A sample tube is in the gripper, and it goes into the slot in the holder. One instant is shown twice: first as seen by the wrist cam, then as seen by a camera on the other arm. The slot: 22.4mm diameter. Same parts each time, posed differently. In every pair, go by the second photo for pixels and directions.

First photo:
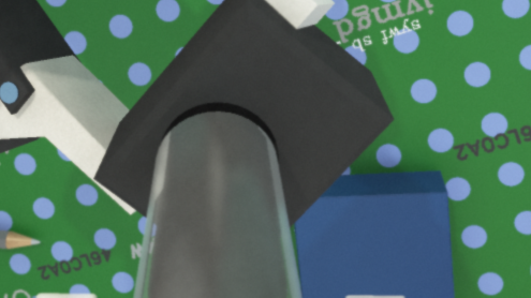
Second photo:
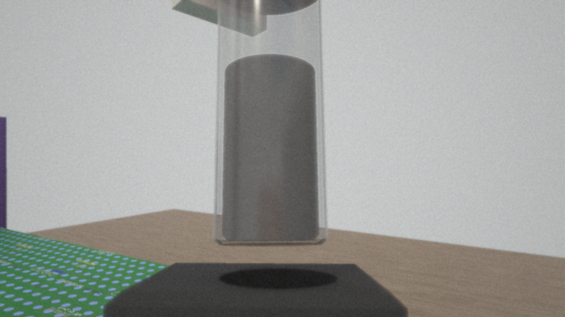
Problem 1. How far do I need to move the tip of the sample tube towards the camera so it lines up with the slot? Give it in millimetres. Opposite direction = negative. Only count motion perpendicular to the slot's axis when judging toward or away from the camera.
-1.2
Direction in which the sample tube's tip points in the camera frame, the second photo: [0.01, 0.98, -0.17]

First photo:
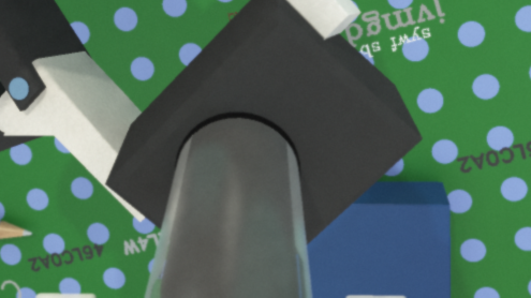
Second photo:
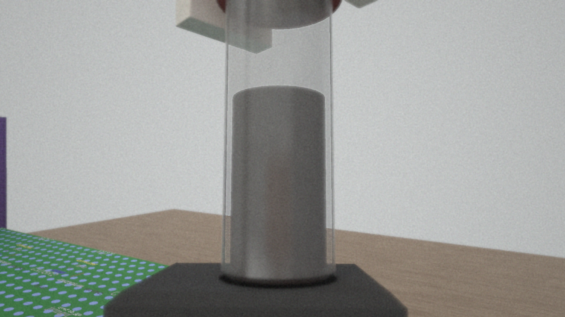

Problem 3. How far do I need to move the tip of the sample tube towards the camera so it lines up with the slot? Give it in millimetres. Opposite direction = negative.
0.0
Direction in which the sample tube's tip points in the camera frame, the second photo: [0.00, 0.99, -0.11]

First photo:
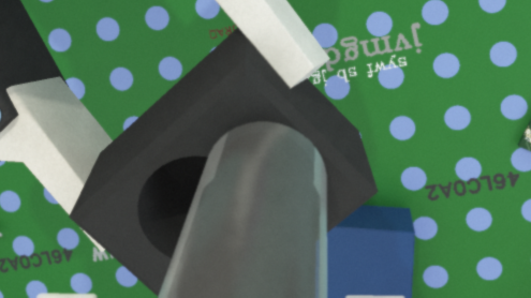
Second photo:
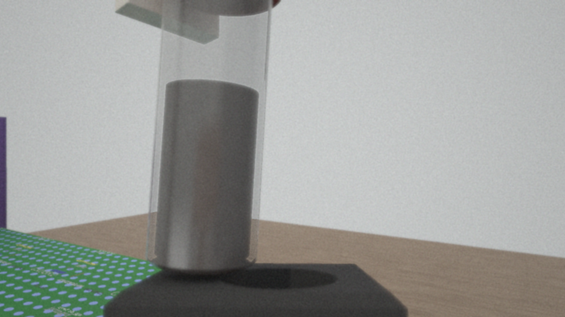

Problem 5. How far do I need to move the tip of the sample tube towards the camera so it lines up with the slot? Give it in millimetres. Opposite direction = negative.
3.8
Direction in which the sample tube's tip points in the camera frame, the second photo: [-0.06, 1.00, -0.04]
